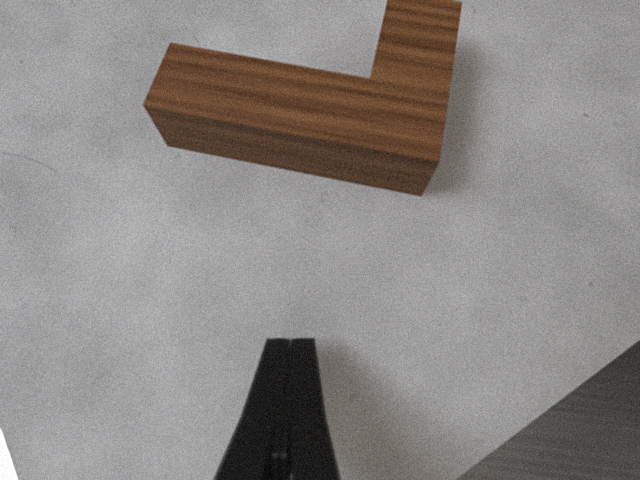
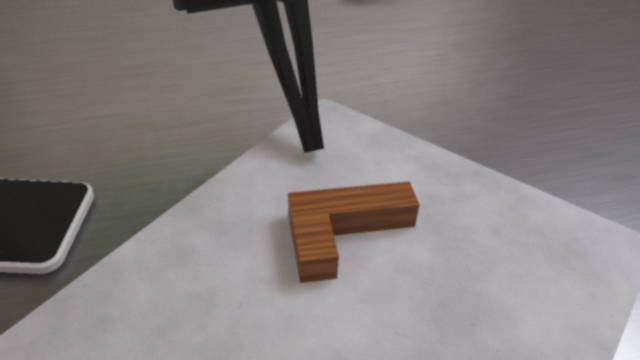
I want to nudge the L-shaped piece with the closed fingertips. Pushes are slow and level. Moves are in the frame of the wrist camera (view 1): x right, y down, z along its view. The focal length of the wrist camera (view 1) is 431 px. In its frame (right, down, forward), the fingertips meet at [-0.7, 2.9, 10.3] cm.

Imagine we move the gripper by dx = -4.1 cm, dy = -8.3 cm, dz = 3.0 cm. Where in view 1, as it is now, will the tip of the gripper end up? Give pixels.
[164, 64]

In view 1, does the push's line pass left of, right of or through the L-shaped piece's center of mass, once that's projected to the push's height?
Left of it

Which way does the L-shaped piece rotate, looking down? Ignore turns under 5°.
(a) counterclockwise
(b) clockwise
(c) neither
b
